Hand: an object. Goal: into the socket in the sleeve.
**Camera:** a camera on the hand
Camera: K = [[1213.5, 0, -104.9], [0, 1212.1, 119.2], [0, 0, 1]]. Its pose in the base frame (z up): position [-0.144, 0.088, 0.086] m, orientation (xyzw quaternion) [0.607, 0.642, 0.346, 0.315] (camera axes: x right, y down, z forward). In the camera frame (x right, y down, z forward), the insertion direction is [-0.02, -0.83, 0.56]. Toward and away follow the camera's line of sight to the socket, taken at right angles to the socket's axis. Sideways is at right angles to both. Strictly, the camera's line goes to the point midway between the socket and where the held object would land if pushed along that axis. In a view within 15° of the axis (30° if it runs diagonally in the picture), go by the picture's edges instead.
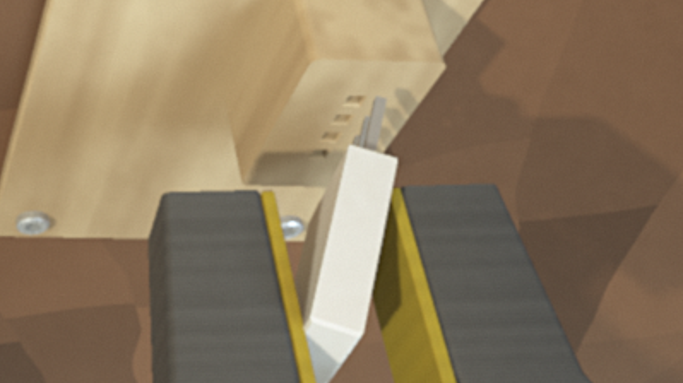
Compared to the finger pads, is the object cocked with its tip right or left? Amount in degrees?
23° right

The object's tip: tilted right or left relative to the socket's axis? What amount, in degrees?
21° right

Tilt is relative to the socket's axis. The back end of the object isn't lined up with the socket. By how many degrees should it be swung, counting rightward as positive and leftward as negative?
+21°

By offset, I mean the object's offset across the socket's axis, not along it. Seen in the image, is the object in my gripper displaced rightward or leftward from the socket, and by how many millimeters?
Rightward, 3 mm

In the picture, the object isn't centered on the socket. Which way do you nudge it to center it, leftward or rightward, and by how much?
Leftward, 3 mm

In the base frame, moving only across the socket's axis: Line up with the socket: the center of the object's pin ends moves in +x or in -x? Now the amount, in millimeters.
6 mm +x

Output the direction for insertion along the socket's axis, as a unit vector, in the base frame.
[0.00, 0.00, -1.00]

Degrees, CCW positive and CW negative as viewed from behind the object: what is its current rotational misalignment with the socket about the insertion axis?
5°

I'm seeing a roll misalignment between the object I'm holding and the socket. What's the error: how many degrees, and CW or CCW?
5° CCW

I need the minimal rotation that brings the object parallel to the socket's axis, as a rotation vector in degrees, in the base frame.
[-23, -2, 0]

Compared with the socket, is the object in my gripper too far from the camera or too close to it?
It's too close to the camera.

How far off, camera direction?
5 mm too close to the camera.

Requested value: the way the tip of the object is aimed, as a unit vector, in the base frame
[-0.03, 0.38, -0.92]

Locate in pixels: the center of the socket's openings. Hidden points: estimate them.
(336, 128)

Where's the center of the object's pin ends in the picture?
(364, 129)

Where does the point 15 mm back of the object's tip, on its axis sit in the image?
(338, 249)

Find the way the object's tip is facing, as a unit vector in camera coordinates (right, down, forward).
[0.37, -0.77, 0.52]

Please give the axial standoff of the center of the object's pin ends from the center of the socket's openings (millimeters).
4

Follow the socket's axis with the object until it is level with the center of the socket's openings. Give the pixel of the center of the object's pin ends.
(355, 98)

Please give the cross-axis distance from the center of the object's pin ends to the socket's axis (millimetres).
6
